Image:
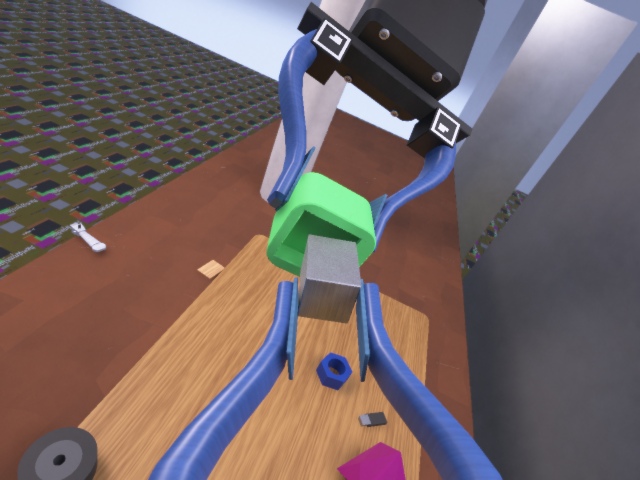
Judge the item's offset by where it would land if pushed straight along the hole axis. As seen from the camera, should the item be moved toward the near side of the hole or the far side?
near
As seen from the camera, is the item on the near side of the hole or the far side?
far
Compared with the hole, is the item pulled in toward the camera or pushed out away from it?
Pushed out
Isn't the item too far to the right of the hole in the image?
Yes
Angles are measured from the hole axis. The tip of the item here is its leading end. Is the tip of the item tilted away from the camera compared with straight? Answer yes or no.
yes
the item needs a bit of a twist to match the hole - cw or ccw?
cw
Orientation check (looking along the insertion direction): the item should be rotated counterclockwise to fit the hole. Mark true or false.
False
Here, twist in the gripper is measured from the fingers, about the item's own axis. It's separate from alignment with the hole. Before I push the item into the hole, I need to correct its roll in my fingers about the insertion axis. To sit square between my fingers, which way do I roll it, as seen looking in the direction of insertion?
Counterclockwise
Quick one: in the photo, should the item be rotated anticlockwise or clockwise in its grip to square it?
It should be rotated anticlockwise in its grip.
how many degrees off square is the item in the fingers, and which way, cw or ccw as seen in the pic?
10.6° cw
